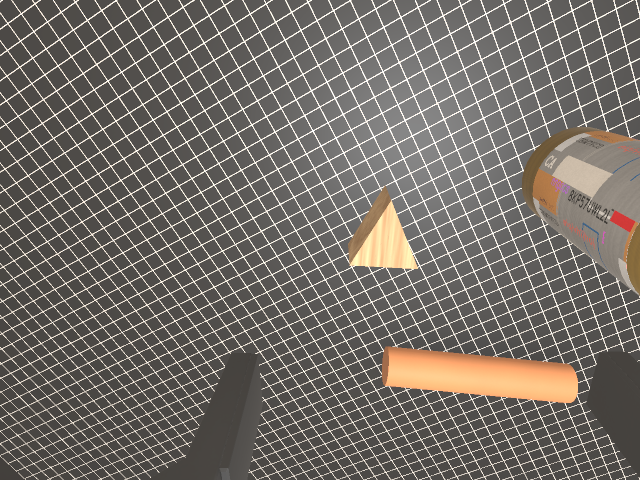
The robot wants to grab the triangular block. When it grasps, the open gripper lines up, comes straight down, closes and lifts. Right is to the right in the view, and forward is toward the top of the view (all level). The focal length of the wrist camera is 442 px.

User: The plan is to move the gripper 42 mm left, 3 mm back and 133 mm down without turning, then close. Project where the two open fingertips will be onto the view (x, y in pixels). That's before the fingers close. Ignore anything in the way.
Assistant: (223, 224) and (386, 222)

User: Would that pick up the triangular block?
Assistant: No.
